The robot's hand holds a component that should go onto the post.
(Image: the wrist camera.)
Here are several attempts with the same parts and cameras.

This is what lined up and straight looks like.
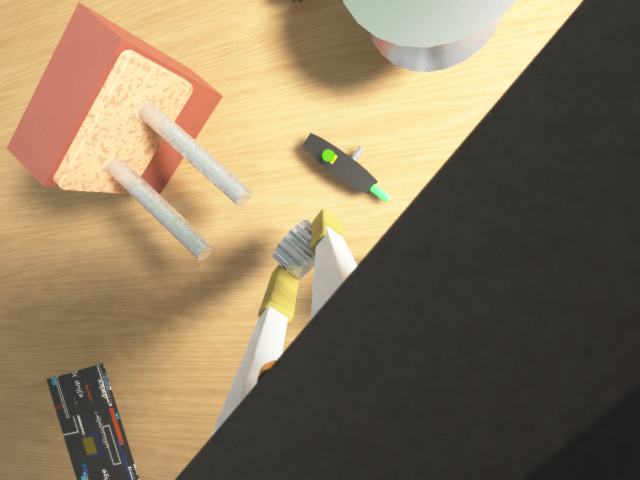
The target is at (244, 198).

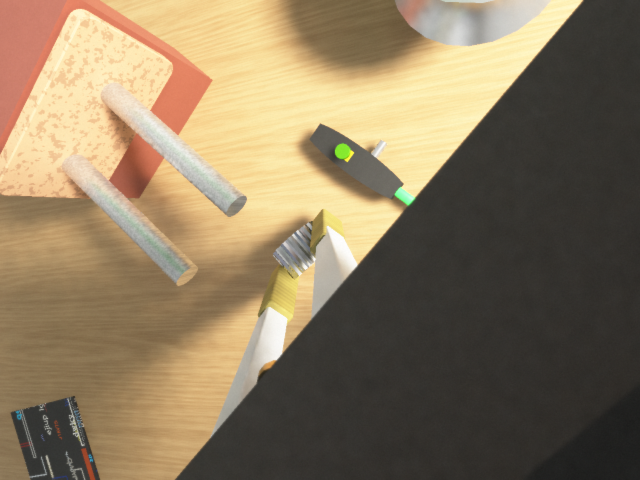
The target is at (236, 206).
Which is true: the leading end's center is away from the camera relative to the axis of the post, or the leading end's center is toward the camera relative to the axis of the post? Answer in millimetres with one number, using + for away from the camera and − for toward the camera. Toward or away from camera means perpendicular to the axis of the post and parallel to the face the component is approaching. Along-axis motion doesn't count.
31.7
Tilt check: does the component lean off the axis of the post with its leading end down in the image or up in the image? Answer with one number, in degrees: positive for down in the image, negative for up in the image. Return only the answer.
-7
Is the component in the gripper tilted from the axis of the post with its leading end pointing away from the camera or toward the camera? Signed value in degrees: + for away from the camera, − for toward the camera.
-8
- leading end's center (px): (292, 238)
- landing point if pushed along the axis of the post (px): (269, 217)

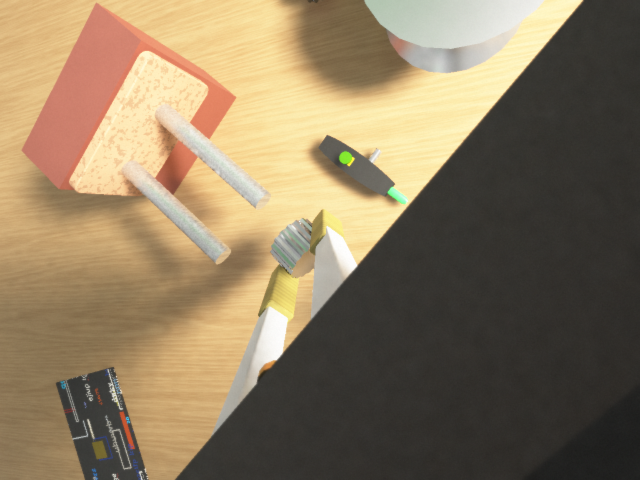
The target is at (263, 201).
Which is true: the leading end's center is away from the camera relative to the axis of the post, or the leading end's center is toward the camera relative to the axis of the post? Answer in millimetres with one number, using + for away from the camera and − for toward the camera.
2.4
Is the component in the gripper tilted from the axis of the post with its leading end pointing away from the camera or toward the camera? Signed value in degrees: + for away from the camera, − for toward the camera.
11
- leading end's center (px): (290, 237)
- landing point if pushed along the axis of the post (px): (259, 209)

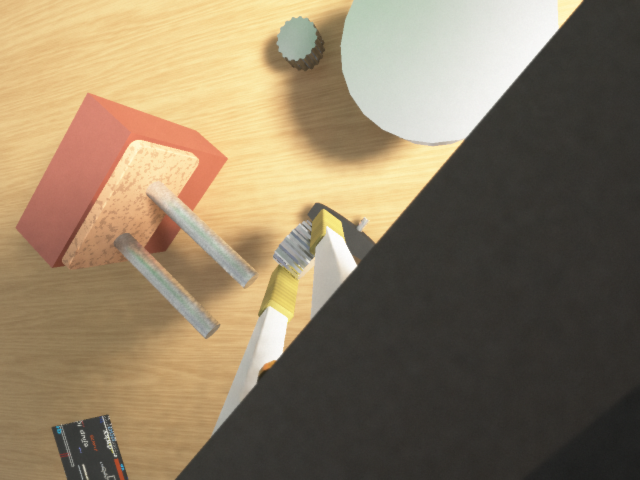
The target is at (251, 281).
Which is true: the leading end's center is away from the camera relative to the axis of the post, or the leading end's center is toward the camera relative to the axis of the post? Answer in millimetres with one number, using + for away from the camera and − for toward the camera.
-9.4
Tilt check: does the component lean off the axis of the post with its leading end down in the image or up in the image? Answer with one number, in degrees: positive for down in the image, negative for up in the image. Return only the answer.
-1
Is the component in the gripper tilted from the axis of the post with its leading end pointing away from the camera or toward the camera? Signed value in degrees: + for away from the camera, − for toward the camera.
-3
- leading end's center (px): (290, 239)
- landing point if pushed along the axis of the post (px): (286, 235)

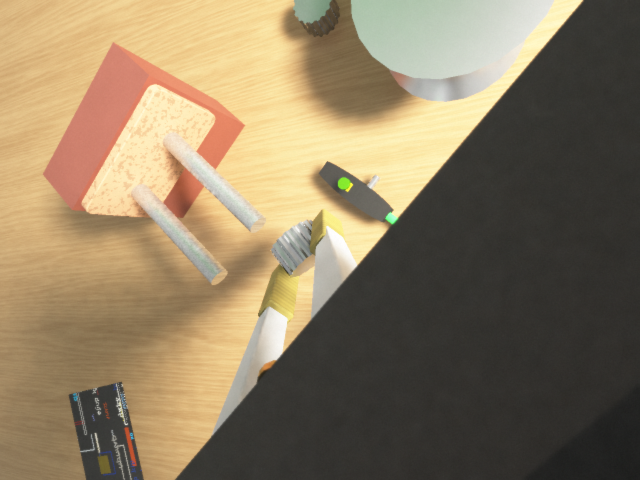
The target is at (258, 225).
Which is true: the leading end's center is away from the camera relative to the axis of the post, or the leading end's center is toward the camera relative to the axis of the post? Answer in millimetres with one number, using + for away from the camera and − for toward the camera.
-2.6
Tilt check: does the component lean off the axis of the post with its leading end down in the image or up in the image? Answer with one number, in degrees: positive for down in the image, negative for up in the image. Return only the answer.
-8
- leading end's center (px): (292, 236)
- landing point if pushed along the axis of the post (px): (266, 212)

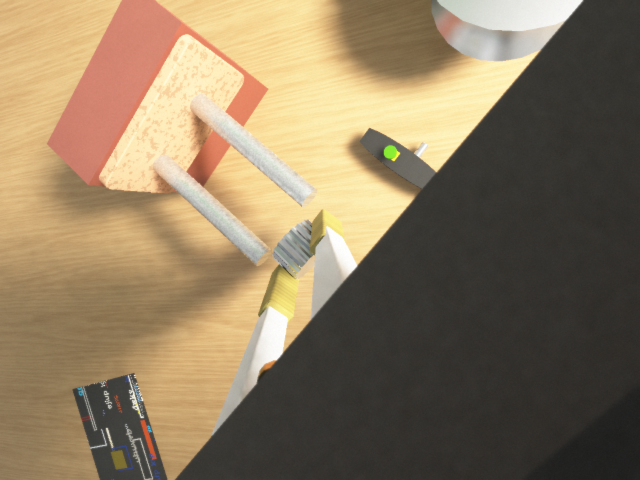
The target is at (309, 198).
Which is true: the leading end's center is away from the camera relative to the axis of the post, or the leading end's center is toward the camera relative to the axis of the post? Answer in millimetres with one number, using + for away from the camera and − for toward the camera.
9.2
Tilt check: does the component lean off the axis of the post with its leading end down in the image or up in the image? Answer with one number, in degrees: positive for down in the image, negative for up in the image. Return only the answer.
-2
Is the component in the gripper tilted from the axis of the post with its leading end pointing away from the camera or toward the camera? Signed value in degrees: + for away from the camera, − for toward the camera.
1
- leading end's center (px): (290, 238)
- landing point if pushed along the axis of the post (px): (286, 234)

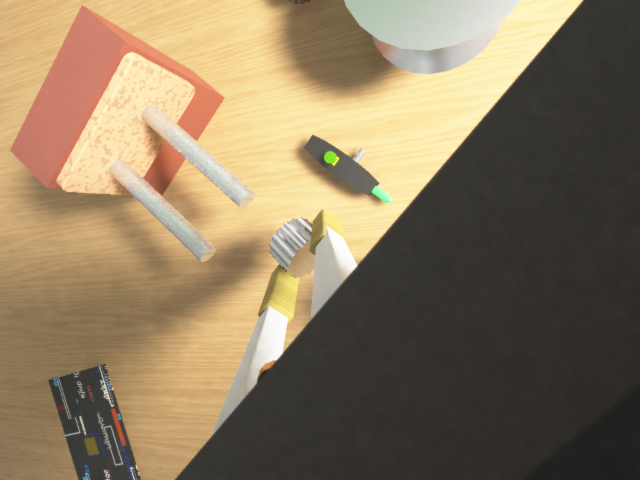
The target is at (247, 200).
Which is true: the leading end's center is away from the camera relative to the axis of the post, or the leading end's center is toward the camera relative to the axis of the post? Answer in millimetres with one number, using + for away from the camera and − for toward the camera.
1.8
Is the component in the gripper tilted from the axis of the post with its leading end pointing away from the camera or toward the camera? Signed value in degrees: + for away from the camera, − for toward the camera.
20
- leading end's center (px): (290, 238)
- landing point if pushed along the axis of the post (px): (249, 201)

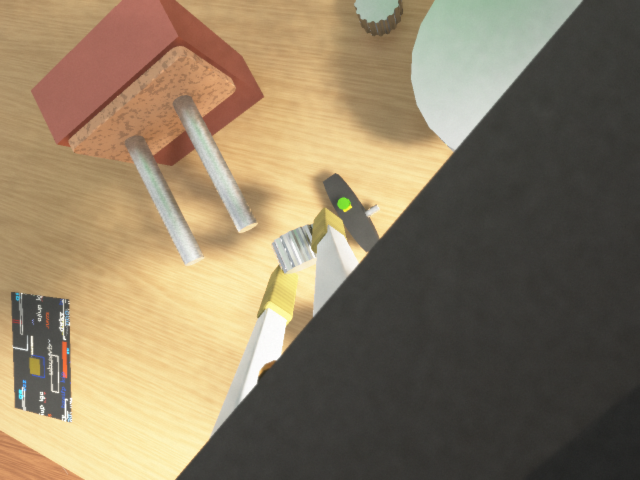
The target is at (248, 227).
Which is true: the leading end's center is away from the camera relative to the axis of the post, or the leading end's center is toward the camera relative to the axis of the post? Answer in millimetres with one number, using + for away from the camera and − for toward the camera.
-4.8
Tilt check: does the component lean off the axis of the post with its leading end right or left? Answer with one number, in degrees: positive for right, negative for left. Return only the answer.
4
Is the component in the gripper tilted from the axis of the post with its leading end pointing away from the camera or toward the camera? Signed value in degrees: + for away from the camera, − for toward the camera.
4
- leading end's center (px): (295, 234)
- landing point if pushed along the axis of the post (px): (280, 208)
